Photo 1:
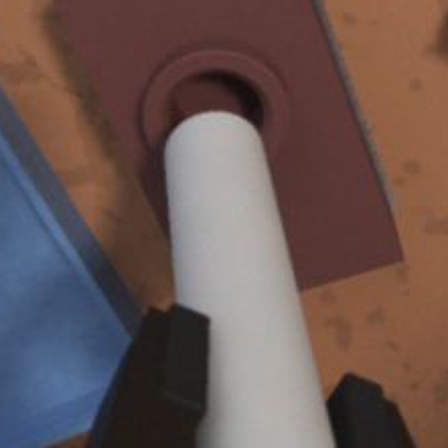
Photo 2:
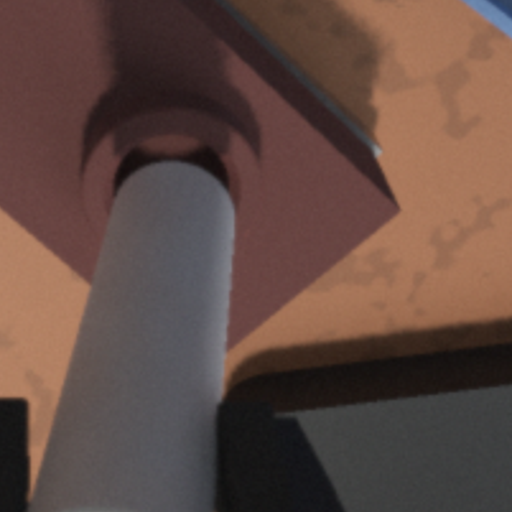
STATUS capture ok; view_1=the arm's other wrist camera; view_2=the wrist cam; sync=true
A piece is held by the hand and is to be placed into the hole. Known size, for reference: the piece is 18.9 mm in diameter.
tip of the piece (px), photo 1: [213, 153]
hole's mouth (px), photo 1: [216, 119]
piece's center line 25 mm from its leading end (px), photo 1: [226, 235]
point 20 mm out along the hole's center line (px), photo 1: [214, 168]
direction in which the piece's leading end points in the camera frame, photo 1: [-0.08, -0.49, 0.87]
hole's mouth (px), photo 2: [171, 192]
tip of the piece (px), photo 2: [173, 217]
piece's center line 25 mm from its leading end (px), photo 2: [158, 299]
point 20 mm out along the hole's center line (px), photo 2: [179, 255]
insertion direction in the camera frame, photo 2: [0.04, -0.37, 0.93]
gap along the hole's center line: 11.3 mm
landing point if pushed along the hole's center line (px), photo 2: [169, 183]
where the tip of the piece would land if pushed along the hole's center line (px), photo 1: [214, 127]

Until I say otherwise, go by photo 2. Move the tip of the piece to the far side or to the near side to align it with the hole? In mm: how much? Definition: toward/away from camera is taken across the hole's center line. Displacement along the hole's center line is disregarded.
1.6 mm to the far side

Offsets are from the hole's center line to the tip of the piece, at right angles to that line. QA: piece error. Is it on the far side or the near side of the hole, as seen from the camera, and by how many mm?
Near side, 1.6 mm

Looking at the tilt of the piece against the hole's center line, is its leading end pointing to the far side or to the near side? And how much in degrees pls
3 degrees to the far side

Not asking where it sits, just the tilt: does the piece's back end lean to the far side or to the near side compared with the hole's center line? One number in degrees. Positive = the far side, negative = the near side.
-3
